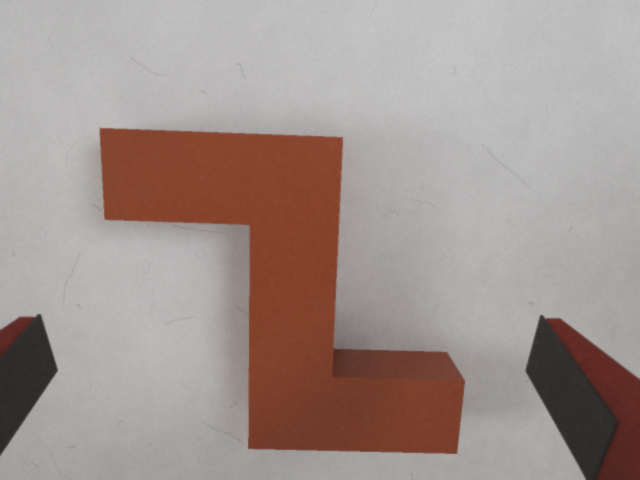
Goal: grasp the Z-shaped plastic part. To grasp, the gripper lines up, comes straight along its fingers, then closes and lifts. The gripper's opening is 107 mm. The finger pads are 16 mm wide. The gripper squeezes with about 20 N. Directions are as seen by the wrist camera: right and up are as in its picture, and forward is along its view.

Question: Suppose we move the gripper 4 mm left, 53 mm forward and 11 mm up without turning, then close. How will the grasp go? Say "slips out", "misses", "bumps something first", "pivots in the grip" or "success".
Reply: success
